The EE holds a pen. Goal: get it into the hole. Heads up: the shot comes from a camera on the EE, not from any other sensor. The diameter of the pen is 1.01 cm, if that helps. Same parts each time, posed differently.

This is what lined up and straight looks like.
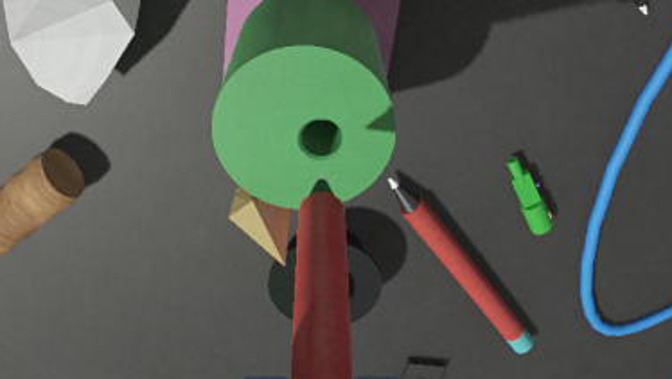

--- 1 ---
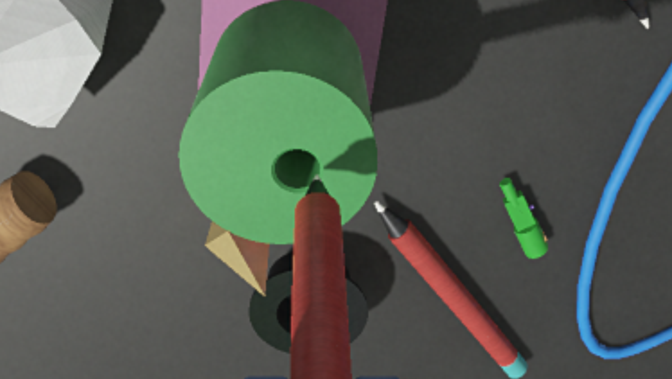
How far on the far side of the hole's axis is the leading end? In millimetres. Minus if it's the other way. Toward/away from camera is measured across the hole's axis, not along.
-0.4
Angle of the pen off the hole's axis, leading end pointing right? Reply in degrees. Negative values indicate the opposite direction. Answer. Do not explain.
0
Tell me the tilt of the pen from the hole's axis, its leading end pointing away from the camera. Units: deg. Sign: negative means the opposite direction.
0
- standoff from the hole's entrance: 3.3 mm

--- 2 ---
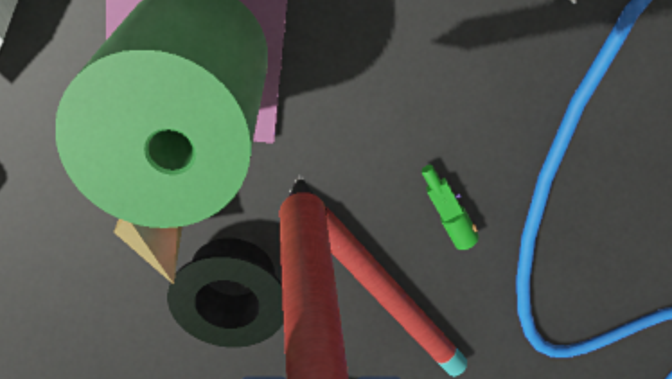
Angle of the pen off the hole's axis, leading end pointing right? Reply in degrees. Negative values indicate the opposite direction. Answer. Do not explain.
-4
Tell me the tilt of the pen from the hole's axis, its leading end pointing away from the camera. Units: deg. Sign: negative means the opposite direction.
1
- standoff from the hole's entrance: 0.7 mm

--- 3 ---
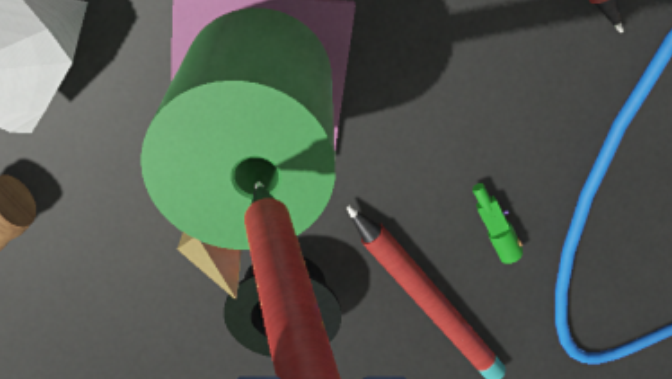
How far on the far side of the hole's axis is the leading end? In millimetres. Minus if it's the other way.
-2.0
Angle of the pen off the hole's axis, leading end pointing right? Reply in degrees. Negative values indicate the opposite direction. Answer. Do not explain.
-11
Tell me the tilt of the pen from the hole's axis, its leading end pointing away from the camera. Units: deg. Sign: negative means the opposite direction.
3
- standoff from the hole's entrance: 5.5 mm

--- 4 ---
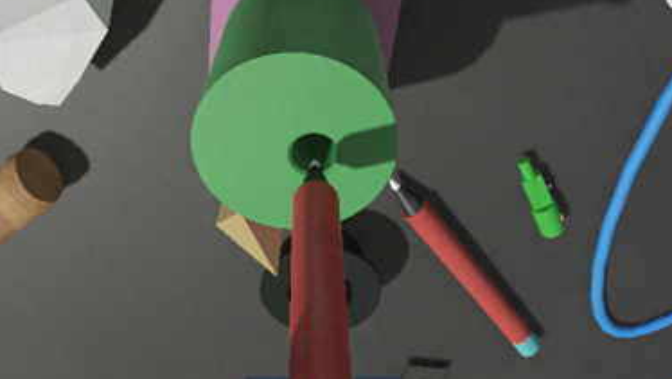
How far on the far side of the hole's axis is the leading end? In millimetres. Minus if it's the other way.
1.7
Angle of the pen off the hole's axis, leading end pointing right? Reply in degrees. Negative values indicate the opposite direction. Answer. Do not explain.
-1
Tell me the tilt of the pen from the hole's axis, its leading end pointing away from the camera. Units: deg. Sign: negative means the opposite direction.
0
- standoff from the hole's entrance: 0.2 mm

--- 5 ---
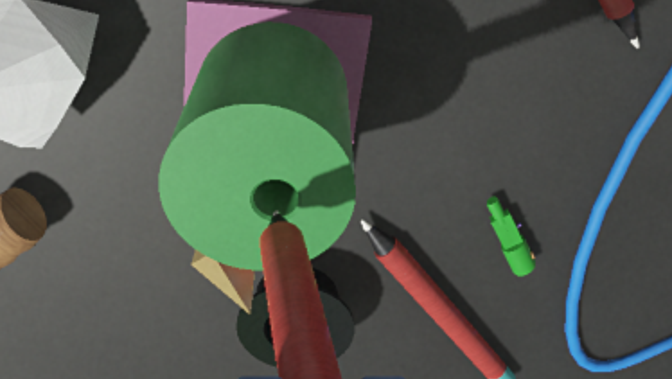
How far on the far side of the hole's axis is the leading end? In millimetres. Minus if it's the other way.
2.6
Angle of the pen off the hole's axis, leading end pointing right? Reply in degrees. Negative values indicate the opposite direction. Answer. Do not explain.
-7
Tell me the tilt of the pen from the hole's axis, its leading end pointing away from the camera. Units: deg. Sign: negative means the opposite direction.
10
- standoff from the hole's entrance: 1.4 mm

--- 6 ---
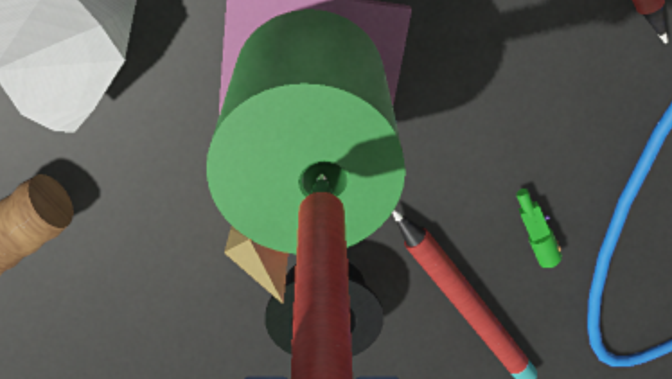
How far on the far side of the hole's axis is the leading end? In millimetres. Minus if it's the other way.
-3.4
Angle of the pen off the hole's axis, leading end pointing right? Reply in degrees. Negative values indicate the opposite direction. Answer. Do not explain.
0
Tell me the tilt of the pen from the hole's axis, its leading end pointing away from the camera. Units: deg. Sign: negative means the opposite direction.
0
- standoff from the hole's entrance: 2.4 mm

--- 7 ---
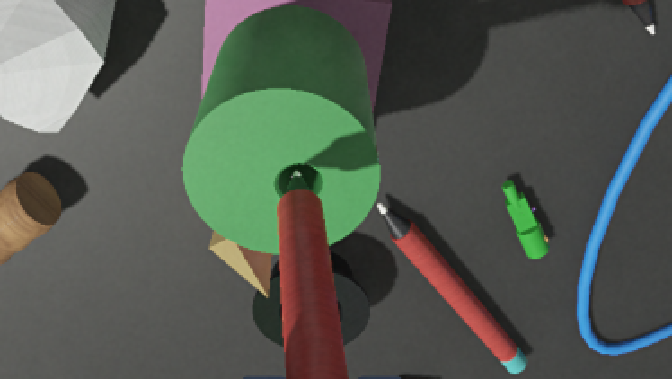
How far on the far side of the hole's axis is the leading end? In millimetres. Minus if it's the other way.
-5.2
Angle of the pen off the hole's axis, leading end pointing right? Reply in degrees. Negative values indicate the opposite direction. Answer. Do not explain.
-5
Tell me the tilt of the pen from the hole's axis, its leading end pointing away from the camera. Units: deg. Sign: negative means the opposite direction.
2
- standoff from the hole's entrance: 2.6 mm
